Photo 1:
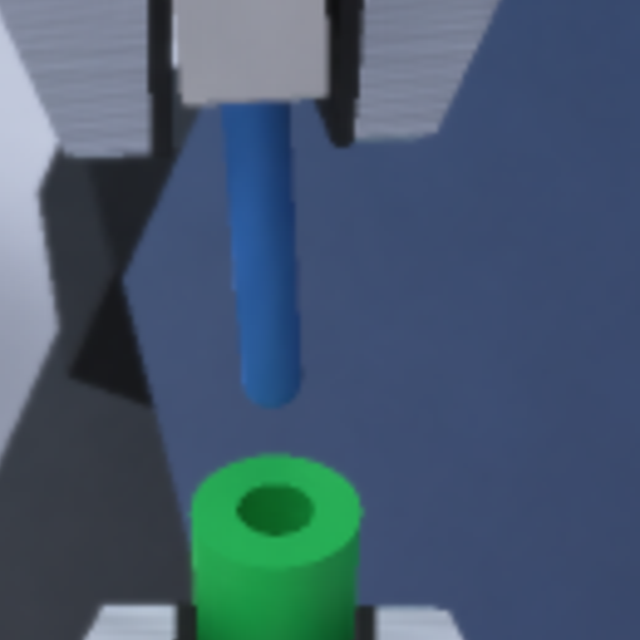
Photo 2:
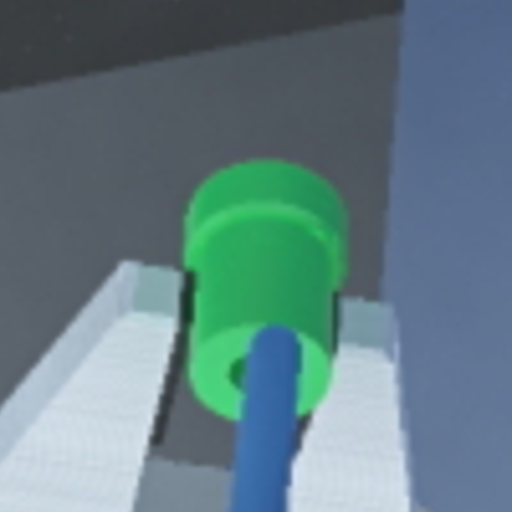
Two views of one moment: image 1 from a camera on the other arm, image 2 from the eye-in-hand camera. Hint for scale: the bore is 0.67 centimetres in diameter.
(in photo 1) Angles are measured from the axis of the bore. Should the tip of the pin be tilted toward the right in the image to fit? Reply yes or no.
no

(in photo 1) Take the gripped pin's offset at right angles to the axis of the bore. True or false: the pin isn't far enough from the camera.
False

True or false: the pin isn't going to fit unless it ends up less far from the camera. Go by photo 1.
True

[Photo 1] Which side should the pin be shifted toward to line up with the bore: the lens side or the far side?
the lens side
